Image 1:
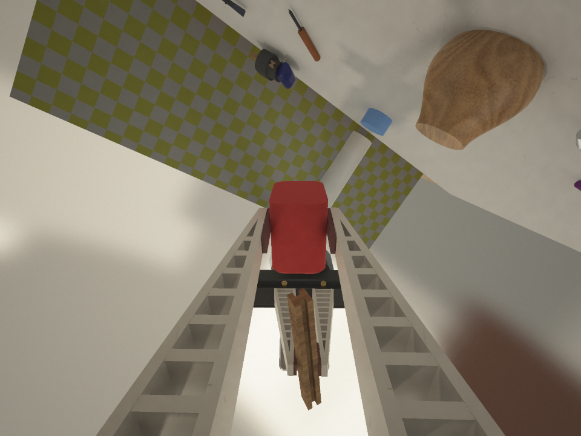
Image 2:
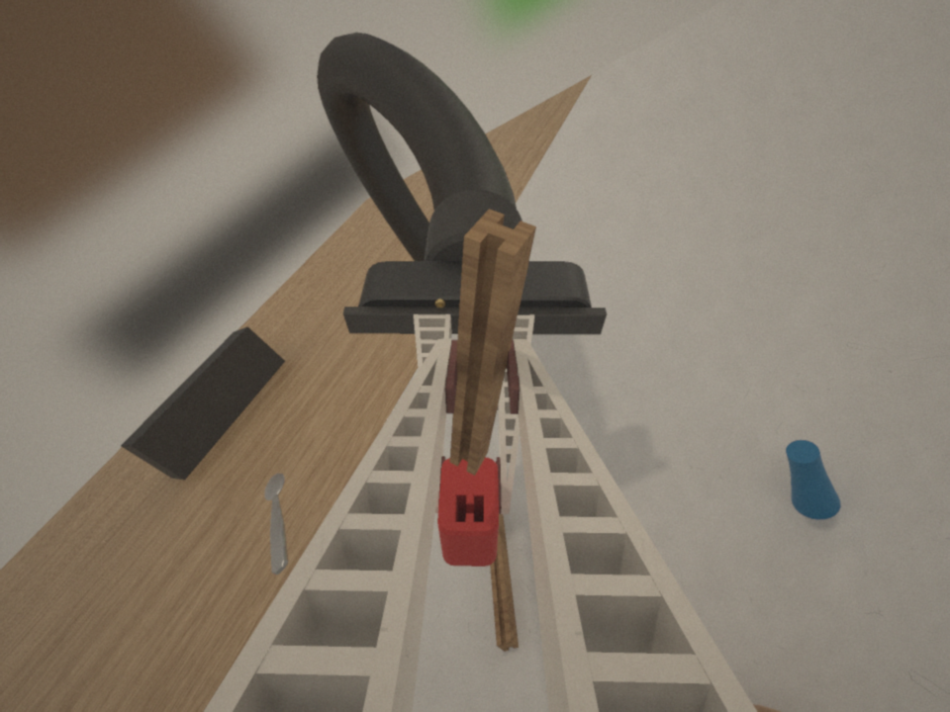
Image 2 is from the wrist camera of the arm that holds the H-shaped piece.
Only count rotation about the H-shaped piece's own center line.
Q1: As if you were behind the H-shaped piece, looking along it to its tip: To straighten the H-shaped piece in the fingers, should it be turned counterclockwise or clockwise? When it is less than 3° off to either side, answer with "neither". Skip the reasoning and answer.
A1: counterclockwise
